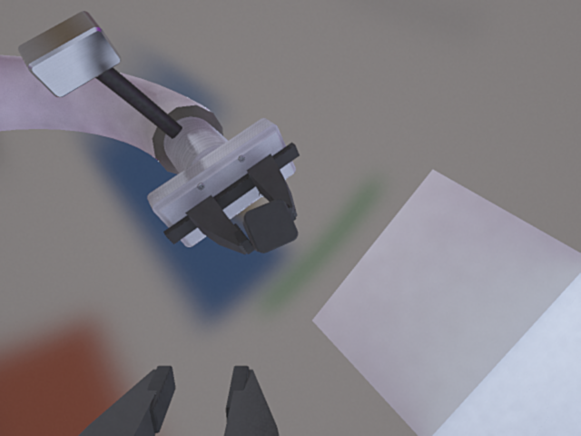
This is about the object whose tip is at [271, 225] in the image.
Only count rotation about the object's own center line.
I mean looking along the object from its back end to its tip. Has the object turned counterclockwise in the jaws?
yes
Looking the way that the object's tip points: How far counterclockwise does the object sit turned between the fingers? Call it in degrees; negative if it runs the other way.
+13
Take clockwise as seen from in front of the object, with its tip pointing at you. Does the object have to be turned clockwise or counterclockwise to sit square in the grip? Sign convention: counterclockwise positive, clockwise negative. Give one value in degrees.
+13
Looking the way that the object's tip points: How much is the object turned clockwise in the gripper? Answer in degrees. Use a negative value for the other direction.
-13
